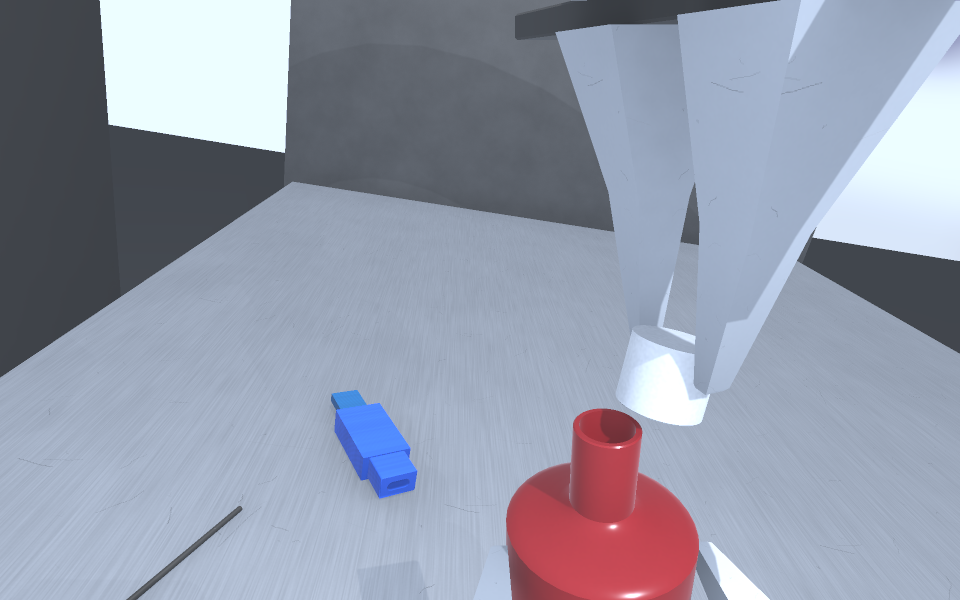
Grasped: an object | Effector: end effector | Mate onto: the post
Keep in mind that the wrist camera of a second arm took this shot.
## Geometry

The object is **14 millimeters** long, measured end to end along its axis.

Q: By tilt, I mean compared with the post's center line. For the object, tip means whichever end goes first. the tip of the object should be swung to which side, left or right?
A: right
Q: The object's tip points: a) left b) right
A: a
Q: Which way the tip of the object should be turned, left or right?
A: It should be turned to the right.
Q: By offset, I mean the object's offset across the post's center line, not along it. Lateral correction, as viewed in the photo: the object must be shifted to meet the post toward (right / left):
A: Left
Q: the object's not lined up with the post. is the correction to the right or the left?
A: to the left
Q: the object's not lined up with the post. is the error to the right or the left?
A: to the right
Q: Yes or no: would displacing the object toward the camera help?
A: Yes
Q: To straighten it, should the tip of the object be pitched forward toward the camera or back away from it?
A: The tip should be pitched back away from the camera.
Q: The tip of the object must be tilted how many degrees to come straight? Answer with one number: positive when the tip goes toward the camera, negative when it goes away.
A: -12°
